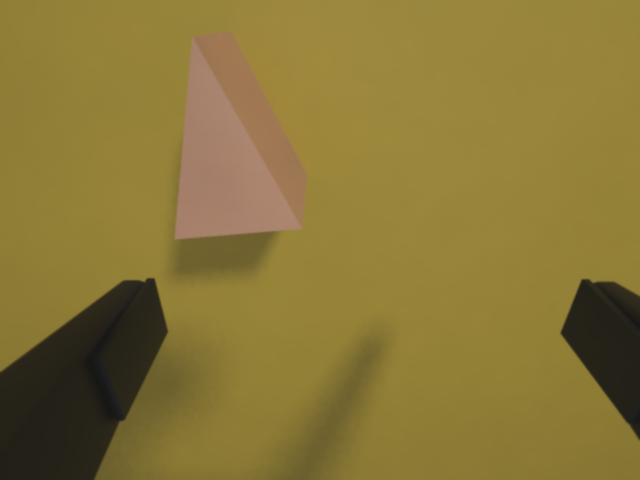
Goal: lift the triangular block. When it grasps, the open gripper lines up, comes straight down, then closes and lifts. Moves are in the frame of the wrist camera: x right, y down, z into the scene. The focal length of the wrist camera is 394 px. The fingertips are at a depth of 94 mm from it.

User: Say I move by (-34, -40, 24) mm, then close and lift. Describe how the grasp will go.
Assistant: It's held firmly, and lifts cleanly.
